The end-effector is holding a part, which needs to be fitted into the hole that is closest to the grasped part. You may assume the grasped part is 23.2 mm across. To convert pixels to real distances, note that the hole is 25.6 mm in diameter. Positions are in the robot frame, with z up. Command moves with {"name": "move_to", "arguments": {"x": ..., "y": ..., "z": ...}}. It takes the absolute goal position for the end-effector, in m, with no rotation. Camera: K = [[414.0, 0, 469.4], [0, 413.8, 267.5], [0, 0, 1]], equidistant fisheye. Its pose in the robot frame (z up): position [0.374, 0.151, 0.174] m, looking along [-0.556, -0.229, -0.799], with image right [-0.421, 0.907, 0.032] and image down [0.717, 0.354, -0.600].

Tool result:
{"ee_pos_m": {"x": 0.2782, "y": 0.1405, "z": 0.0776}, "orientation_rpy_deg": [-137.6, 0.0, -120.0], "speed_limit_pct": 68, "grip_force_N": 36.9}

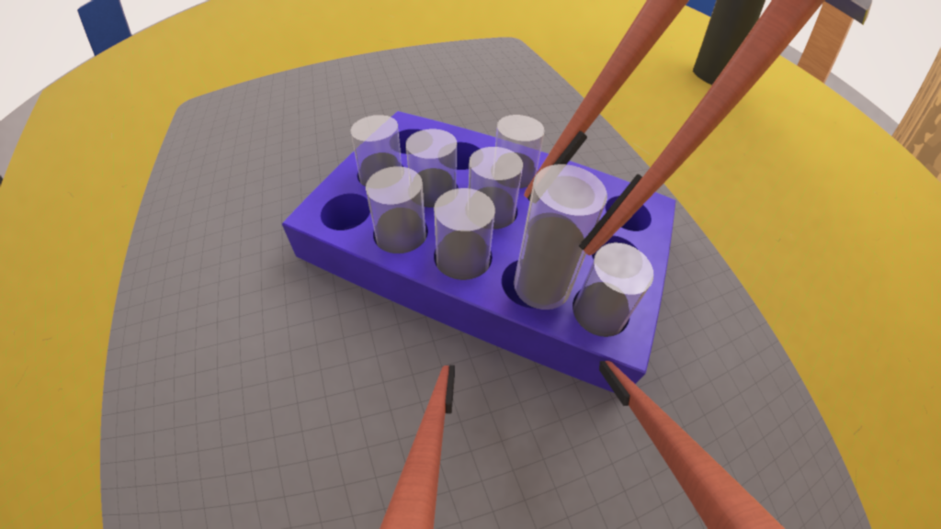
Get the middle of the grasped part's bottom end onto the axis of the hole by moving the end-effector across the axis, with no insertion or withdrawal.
{"name": "move_to", "arguments": {"x": 0.2741, "y": 0.1352, "z": 0.0776}}
